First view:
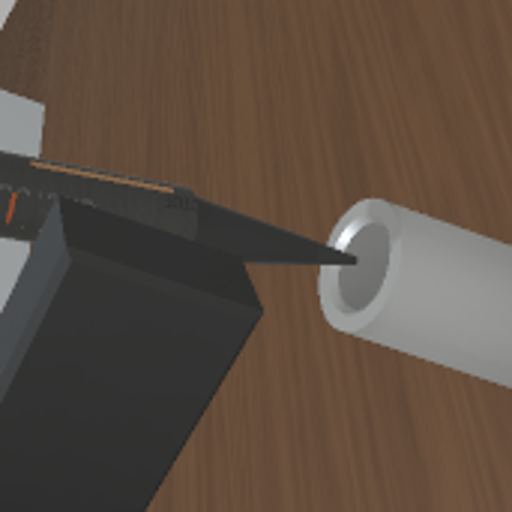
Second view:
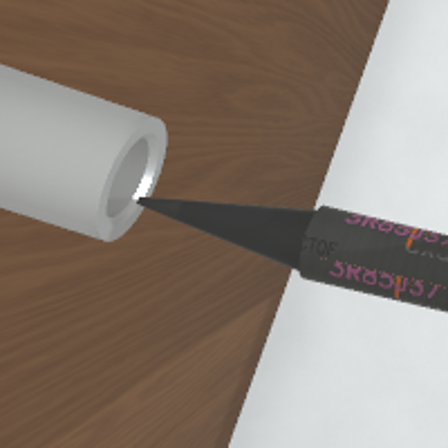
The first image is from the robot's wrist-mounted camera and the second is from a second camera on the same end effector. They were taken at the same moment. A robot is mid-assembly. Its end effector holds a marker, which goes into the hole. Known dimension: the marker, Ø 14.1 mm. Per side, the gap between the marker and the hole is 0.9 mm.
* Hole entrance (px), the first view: (358, 263)
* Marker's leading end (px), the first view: (355, 260)
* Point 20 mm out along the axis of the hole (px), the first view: (259, 229)
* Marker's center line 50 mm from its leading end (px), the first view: (85, 209)
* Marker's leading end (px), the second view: (138, 200)
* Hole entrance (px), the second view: (133, 179)
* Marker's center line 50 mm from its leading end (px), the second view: (404, 263)
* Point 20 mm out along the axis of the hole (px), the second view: (240, 214)
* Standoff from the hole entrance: 3 mm
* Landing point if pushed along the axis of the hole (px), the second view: (123, 195)
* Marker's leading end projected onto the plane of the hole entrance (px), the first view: (369, 265)
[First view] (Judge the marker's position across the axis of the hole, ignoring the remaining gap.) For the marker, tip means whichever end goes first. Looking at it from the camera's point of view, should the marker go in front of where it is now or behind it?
behind
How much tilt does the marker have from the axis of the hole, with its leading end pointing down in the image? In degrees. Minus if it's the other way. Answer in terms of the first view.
-7.8
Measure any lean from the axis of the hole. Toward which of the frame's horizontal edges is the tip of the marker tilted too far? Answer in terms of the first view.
Toward the top edge
